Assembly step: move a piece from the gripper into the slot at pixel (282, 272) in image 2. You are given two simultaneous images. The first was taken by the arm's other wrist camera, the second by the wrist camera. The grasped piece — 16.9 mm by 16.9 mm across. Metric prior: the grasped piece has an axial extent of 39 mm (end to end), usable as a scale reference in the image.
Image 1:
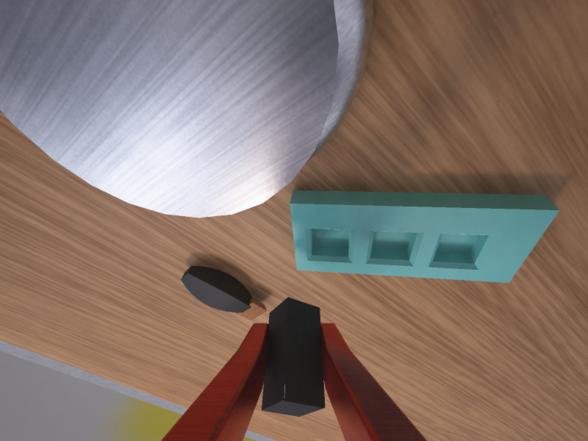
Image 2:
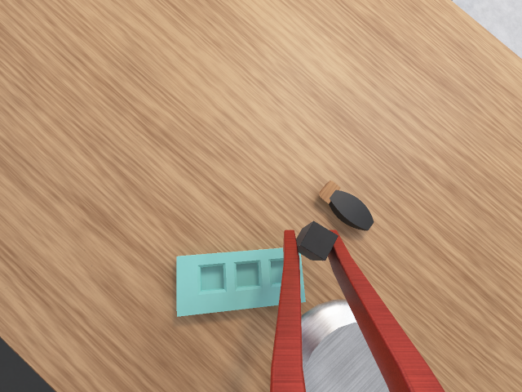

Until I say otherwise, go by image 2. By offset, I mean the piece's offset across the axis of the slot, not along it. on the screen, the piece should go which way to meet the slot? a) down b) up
a
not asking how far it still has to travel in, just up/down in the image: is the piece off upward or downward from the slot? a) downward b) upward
b
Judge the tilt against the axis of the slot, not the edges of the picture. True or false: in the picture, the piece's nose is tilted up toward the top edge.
False
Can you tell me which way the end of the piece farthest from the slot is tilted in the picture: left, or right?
Left
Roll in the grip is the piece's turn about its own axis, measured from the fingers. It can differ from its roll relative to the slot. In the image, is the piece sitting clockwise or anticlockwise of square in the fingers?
clockwise
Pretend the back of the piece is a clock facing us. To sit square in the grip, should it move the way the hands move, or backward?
It should move backward, 32°.
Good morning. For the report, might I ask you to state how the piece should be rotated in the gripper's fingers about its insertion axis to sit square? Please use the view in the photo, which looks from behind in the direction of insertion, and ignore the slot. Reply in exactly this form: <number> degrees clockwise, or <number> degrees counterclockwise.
32 degrees counterclockwise
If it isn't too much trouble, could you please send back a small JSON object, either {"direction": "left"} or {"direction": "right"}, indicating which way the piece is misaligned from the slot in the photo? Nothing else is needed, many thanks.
{"direction": "right"}
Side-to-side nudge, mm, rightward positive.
-14 mm
